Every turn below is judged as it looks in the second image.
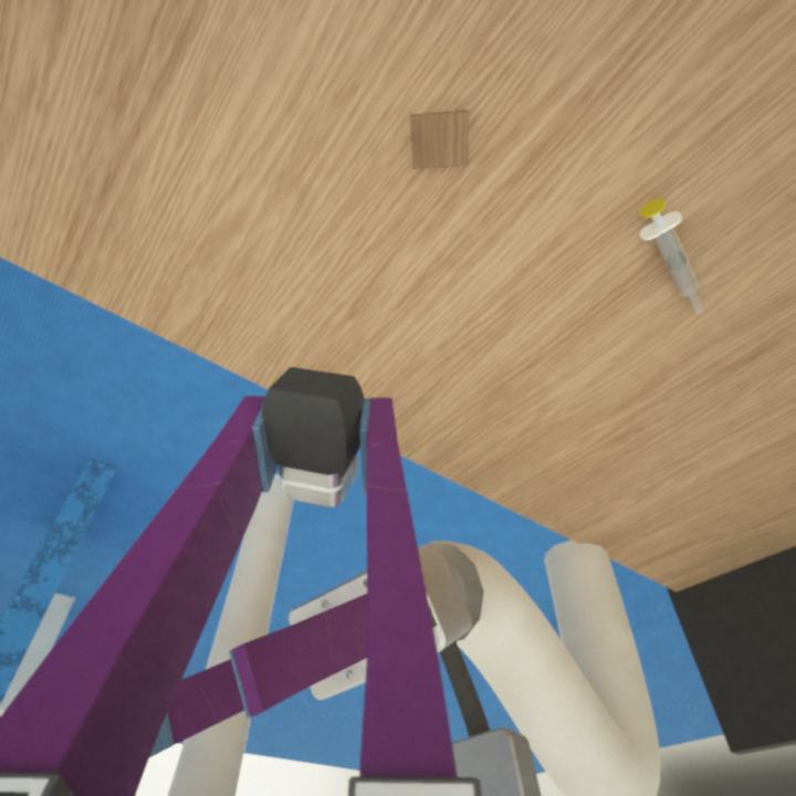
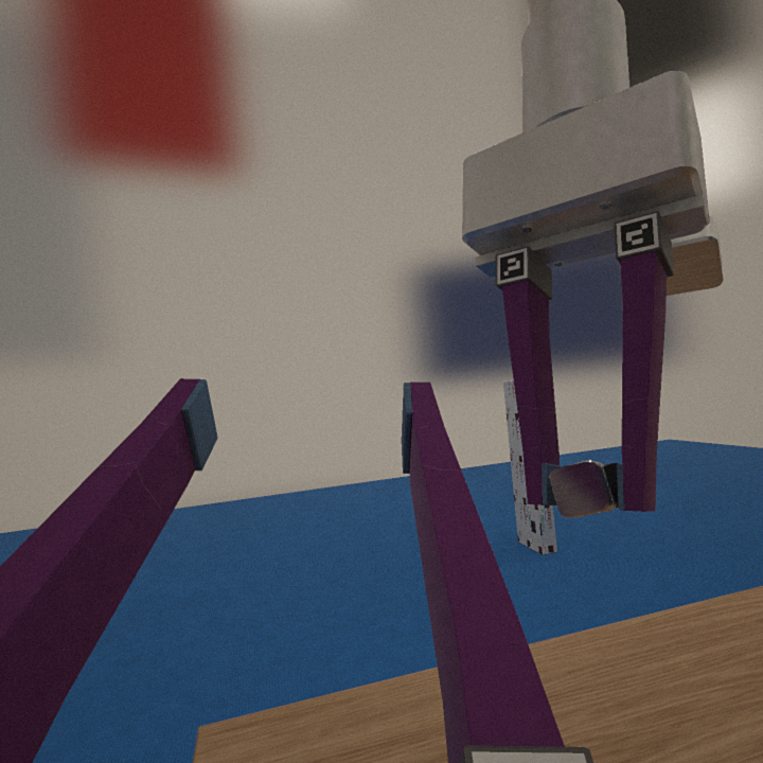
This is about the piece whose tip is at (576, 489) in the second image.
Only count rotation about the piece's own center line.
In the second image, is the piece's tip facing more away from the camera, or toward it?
toward
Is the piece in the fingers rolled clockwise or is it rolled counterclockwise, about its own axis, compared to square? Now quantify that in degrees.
counterclockwise, 15°
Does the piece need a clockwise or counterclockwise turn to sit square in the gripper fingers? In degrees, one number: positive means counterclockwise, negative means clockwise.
-15
